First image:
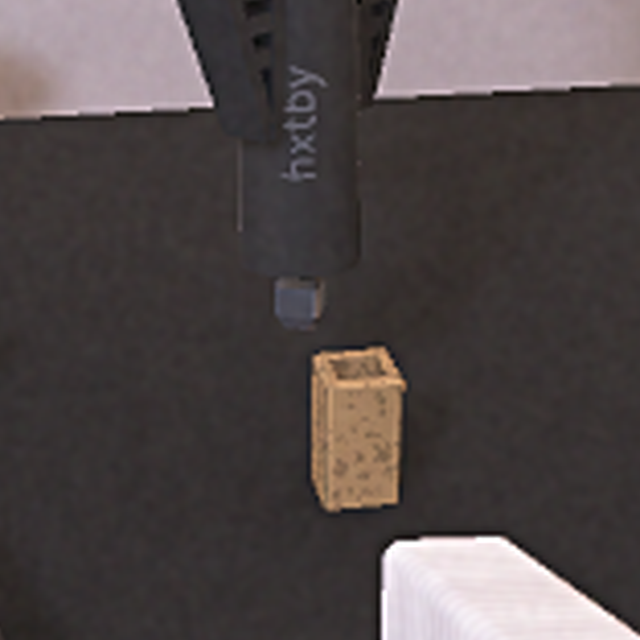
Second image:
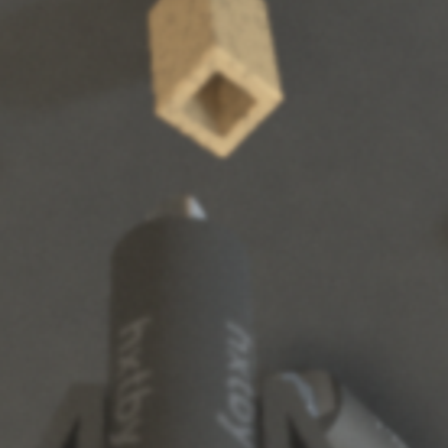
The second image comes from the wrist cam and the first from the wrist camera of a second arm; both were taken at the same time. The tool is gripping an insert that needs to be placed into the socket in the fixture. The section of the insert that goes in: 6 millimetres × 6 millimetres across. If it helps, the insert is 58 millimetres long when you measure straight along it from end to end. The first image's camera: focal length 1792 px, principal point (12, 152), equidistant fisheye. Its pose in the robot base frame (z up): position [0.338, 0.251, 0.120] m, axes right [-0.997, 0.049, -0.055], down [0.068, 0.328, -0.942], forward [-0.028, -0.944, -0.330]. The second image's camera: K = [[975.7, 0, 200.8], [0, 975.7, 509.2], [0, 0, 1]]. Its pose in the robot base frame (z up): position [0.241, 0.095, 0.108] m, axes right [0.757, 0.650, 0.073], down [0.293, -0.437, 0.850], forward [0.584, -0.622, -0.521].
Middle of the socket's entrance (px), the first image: (357, 366)
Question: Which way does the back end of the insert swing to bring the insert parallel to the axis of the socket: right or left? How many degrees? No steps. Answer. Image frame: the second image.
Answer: Right, 3 degrees
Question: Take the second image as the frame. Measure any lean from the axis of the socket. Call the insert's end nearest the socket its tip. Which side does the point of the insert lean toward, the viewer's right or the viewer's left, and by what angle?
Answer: The viewer's right, 3°
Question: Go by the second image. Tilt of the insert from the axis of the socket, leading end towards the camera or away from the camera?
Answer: Towards
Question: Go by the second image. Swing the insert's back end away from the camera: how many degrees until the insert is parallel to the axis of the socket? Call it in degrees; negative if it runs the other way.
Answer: -3
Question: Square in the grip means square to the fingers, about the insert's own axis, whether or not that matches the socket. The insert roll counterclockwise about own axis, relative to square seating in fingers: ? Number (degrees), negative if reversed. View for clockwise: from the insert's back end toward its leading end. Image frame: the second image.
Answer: 26
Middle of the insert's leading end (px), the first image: (300, 324)
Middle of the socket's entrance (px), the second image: (218, 106)
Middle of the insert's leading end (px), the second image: (178, 207)
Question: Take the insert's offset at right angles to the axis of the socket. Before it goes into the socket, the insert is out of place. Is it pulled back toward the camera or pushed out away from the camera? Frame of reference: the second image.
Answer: Pushed out
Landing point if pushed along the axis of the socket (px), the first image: (300, 328)
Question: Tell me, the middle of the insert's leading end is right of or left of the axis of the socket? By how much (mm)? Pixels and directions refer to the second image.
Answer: Left, 5.6 mm
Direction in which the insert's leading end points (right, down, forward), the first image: [0.06, 0.96, 0.26]
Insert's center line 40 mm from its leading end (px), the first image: (295, 26)
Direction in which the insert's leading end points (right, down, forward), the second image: [-0.03, -0.88, 0.47]
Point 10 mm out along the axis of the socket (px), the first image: (359, 294)
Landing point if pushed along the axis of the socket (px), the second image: (178, 204)
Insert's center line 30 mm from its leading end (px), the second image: (183, 421)
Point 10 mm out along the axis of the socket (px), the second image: (227, 169)
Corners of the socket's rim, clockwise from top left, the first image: (328, 358), (375, 354), (387, 375), (339, 379)
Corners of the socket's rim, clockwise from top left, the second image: (216, 69), (260, 102), (221, 141), (177, 111)
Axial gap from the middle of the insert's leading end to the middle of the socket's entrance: 0.6 mm
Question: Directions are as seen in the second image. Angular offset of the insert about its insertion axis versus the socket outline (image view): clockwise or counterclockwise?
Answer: clockwise
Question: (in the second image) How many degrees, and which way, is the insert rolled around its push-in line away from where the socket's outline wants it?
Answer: 23° clockwise.
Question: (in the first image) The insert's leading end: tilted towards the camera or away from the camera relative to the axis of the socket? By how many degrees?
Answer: Towards, 4 degrees
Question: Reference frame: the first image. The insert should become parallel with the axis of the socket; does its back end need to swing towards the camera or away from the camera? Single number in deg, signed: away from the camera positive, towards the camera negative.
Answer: -4
